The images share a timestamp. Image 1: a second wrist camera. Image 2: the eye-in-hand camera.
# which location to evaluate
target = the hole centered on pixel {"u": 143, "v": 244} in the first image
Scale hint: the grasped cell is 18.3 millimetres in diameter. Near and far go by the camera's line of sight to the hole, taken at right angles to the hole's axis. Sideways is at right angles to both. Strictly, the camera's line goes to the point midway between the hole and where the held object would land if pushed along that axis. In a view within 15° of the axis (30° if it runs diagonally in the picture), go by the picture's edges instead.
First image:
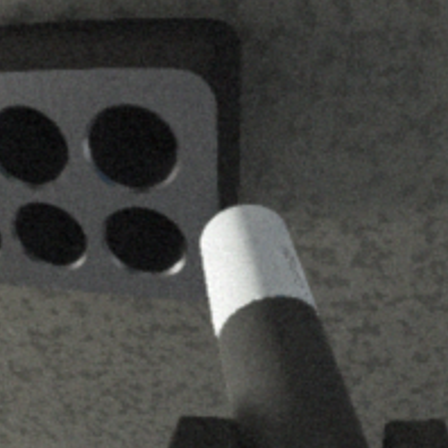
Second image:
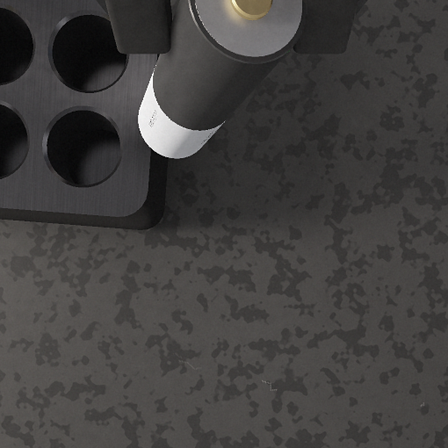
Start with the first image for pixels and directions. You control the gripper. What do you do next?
Swing the grasped cell's tail end 14 deg left and 6 deg away from the camera, pivoting on its leading end. Shift the grasped cell 21.2 mm left and 13.4 mm away from the camera. Then slide it straight in.
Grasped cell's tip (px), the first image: (244, 240)
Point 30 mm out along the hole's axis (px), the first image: (106, 342)
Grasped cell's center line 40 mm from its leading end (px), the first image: (286, 392)
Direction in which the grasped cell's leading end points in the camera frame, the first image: [-0.25, -0.64, 0.73]
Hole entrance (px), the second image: (82, 146)
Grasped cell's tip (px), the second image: (174, 122)
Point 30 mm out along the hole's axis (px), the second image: (45, 112)
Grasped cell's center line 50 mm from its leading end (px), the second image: (223, 41)
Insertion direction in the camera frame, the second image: [0.00, -0.05, 1.00]
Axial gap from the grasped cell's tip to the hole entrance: 4.6 mm
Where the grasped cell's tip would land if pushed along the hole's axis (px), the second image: (176, 127)
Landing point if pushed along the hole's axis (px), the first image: (246, 227)
